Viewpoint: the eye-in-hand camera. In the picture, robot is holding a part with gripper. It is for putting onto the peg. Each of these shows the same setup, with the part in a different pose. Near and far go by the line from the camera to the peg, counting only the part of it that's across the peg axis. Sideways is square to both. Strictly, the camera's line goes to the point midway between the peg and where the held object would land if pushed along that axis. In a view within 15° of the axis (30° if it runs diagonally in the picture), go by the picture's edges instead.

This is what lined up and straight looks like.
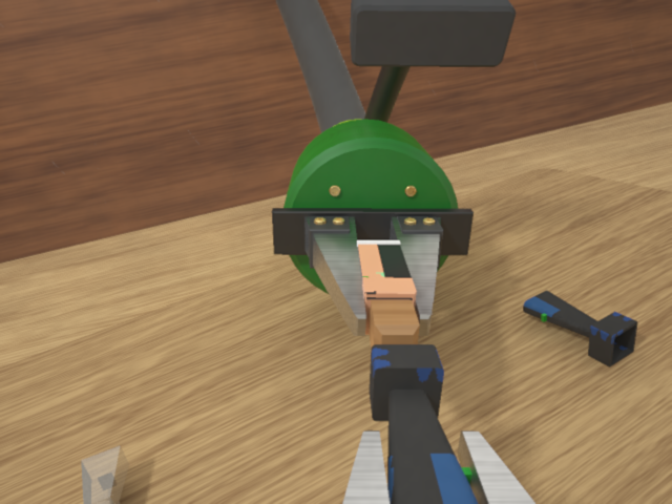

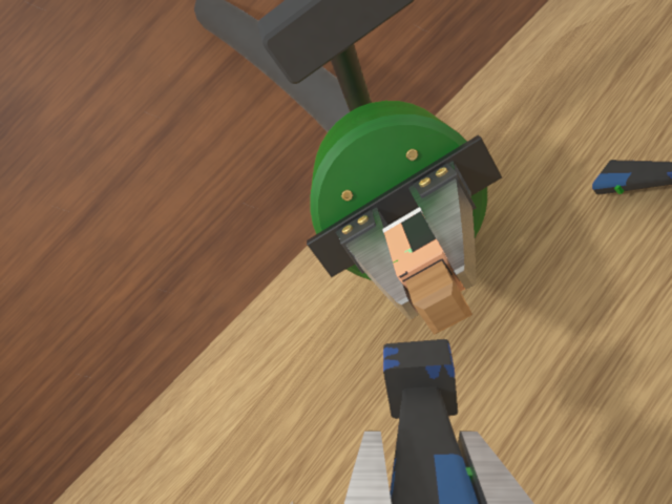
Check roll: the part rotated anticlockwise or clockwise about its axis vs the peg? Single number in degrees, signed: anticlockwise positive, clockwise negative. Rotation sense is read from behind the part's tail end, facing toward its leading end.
-23.0

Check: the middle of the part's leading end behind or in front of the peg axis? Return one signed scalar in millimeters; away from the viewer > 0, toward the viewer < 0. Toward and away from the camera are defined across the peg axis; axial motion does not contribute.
4

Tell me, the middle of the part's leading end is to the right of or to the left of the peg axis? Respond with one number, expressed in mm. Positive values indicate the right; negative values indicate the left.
-11

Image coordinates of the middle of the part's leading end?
[418, 365]

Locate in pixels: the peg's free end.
[444, 313]

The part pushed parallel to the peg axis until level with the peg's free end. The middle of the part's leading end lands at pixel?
[410, 336]

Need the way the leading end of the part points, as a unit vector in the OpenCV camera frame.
[0.10, -0.46, 0.88]

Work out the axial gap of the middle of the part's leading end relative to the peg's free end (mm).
13 mm

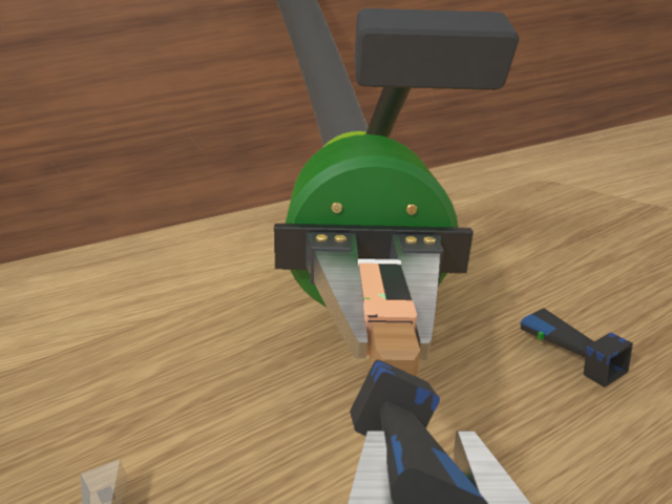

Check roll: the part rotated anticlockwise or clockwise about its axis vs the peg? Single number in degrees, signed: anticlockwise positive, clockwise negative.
-25.2

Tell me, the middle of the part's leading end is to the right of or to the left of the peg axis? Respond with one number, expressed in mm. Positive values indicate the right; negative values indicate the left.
-3

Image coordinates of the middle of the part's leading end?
[389, 397]

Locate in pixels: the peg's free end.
[397, 372]

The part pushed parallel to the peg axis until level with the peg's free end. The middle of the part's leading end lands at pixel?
[385, 373]

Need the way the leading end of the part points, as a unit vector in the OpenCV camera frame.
[-0.07, -0.07, 0.99]

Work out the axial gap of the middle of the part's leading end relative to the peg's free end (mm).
10 mm

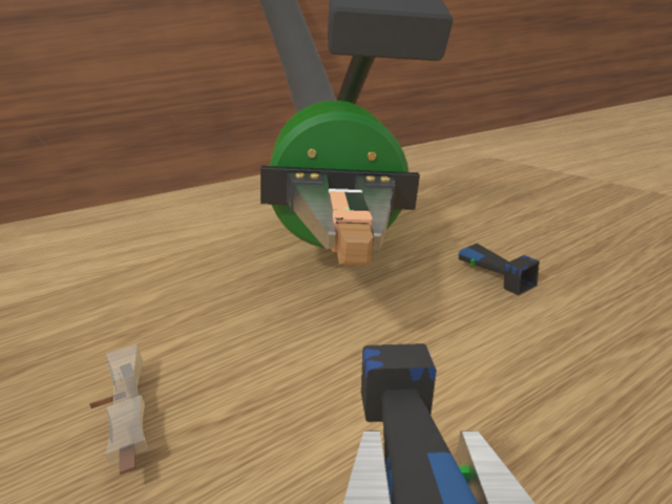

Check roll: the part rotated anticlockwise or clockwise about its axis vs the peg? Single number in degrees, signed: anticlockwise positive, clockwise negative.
3.2

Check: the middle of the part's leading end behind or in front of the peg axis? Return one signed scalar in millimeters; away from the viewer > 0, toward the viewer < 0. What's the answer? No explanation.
3

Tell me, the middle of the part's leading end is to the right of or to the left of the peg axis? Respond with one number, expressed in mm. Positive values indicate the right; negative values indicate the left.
1

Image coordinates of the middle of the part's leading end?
[392, 369]

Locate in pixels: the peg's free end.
[356, 252]

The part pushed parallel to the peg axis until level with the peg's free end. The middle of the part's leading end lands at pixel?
[361, 257]

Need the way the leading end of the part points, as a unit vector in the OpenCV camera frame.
[-0.06, -0.41, 0.91]

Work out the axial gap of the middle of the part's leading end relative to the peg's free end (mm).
70 mm

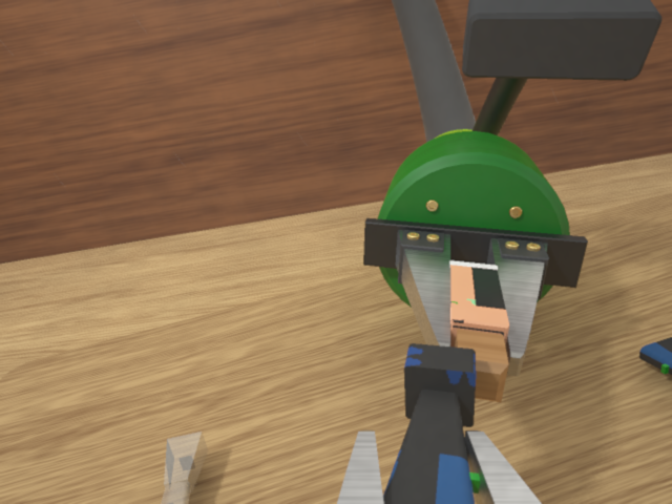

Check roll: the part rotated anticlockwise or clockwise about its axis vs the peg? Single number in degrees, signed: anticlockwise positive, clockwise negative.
5.4

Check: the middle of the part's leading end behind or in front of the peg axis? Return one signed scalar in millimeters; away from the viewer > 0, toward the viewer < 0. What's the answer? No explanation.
-5

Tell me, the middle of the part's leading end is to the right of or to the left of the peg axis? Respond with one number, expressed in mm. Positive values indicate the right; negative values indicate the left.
-10

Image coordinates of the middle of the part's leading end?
[441, 371]

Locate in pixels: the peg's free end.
[480, 385]

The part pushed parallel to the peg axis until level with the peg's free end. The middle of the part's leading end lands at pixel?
[441, 369]

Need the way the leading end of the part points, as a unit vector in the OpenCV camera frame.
[0.27, -0.39, 0.88]

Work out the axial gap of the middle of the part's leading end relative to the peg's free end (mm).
1 mm

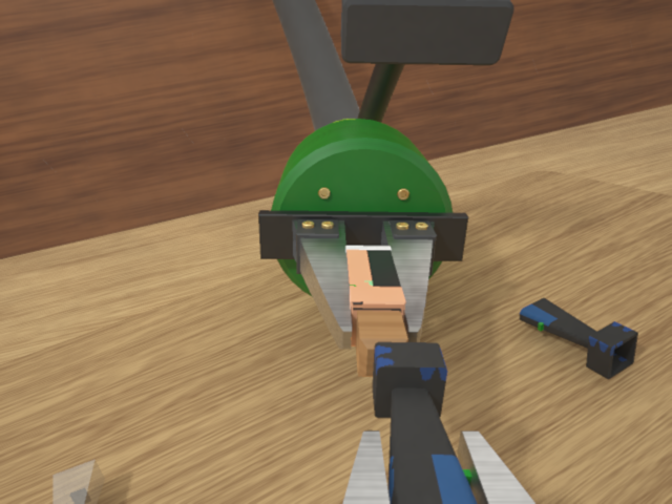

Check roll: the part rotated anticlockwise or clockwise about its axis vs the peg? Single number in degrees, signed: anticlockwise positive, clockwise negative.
0.5

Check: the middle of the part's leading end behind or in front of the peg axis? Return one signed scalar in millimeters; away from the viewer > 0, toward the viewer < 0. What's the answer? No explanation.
2

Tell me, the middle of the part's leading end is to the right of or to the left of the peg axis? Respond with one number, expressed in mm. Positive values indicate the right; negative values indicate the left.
5

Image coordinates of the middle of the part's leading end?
[404, 367]

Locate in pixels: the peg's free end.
[383, 362]

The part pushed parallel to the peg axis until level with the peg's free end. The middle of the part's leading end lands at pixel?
[404, 363]

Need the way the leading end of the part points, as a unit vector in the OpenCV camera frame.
[0.02, -0.44, 0.90]

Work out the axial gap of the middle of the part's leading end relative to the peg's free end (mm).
1 mm

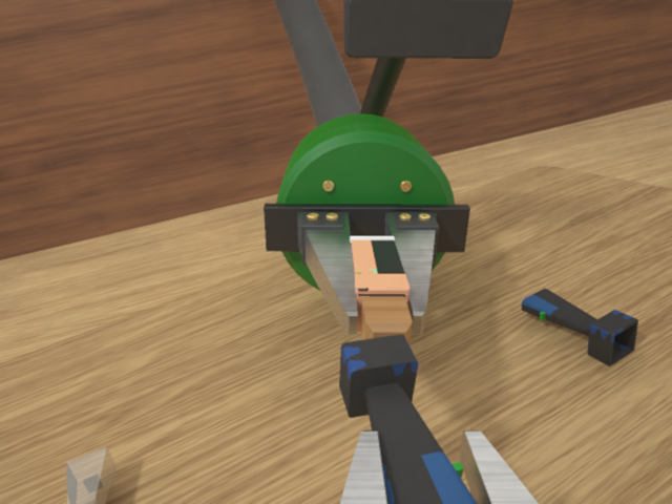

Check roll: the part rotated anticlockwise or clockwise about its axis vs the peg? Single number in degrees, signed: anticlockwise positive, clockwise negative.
0.0

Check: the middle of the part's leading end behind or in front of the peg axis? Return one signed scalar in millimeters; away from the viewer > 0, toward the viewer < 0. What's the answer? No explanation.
-1

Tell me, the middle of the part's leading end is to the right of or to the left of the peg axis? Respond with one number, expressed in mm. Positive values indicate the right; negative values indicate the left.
-5

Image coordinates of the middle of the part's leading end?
[370, 361]

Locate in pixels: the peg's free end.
[388, 345]

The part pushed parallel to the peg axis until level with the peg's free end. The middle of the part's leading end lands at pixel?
[368, 345]

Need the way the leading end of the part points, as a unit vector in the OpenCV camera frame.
[-0.22, -0.52, 0.83]

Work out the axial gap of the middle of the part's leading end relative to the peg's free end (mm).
7 mm

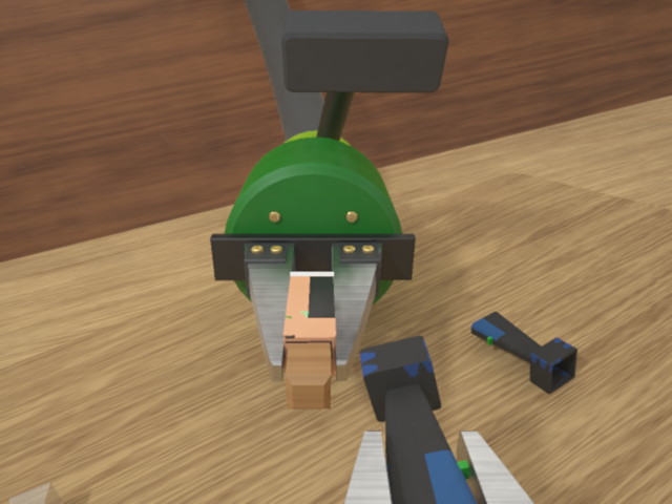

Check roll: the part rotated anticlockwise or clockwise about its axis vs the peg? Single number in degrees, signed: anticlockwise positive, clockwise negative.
15.9

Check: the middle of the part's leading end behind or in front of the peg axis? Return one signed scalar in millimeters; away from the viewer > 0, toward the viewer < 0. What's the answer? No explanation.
-11

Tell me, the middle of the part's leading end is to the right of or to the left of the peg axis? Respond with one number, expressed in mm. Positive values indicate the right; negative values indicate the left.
25

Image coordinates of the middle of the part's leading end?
[396, 365]

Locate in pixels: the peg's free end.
[308, 397]

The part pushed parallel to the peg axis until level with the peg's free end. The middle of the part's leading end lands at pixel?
[395, 359]

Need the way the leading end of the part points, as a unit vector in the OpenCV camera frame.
[-0.03, -0.46, 0.89]

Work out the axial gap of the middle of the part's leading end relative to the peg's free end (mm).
2 mm
